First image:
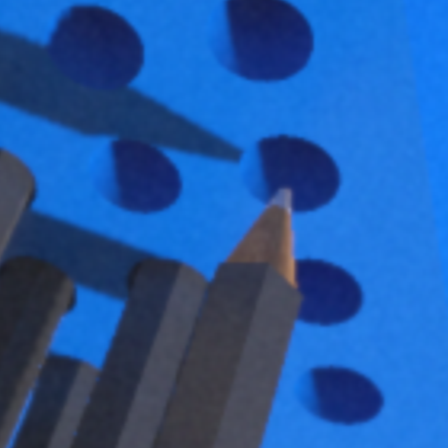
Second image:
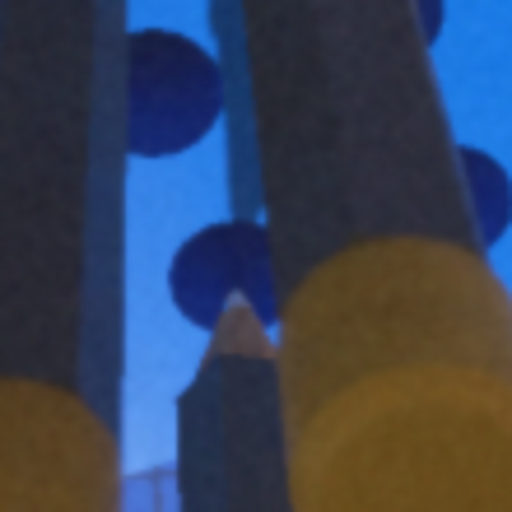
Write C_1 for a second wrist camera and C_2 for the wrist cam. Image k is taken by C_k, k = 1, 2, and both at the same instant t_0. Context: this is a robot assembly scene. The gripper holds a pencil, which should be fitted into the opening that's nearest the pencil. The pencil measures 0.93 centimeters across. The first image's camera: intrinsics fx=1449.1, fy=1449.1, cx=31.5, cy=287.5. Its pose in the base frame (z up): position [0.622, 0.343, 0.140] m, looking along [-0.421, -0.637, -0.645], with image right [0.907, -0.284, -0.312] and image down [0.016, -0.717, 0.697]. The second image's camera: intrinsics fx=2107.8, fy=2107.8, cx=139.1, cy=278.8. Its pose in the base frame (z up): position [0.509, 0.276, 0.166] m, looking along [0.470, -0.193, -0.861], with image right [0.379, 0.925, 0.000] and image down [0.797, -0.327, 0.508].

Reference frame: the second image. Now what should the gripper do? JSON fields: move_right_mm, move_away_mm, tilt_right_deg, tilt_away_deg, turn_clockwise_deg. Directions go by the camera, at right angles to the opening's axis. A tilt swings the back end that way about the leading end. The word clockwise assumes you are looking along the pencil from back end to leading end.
{"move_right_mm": 0.1, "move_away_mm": 0.0, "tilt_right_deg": 0, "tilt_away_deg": 0, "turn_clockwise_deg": 0}
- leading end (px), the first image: [284, 191]
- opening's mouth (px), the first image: [289, 174]
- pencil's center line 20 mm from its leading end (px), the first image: [239, 338]
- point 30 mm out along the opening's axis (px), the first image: [220, 401]
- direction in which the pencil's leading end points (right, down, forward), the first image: [0.31, -0.70, 0.64]
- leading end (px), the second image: [235, 296]
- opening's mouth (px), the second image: [235, 279]
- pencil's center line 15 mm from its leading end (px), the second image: [244, 411]
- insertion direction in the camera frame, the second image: [0.00, -0.51, 0.86]
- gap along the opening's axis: 2 mm
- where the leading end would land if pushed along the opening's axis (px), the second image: [234, 279]
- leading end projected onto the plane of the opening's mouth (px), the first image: [289, 175]
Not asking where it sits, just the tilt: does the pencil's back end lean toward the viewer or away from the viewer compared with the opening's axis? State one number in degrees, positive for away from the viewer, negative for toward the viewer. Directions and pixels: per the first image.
0
